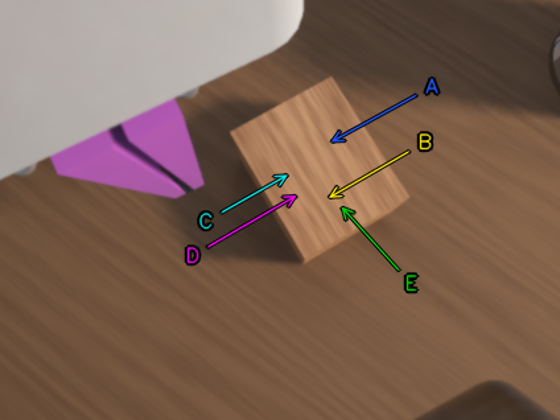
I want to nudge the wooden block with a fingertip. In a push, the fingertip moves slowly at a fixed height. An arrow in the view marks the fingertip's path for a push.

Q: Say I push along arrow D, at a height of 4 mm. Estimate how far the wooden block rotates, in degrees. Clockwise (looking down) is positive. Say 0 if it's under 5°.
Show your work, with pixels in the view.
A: The push goes from (207, 246) to (294, 196).
In the view, it goes mostly right.
The center of mass is at (316, 175). Projected to the push's height, it's at (314, 182).
The push's line passes through the center of mass.
Pushing right, through the center of mass, slides it with almost no turn.
Answer: 0
